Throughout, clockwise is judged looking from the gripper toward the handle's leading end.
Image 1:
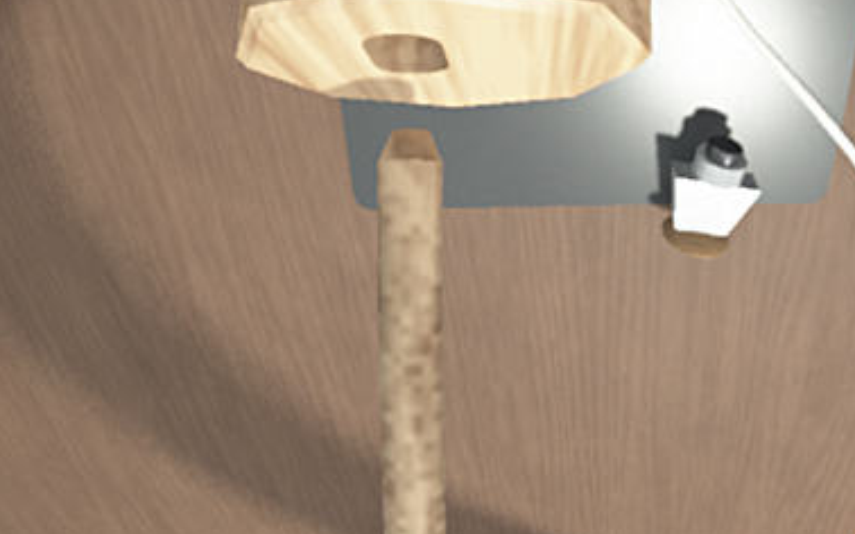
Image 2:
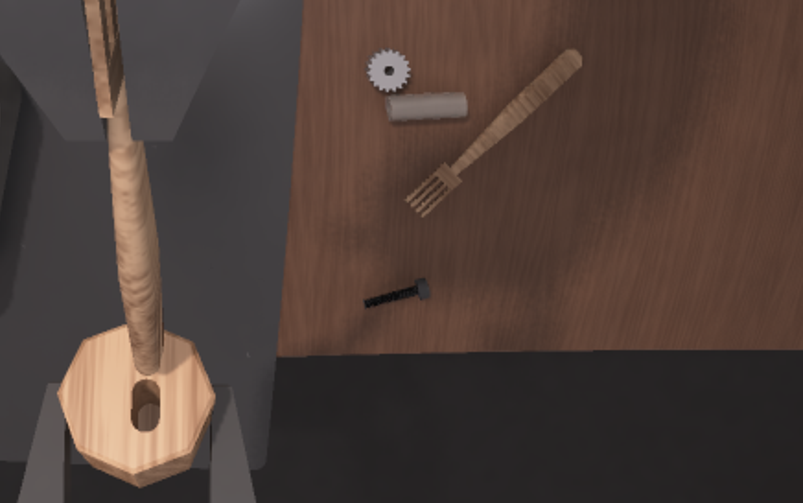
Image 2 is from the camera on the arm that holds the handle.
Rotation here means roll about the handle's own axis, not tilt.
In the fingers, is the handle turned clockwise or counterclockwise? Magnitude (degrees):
Clockwise, 6 deg
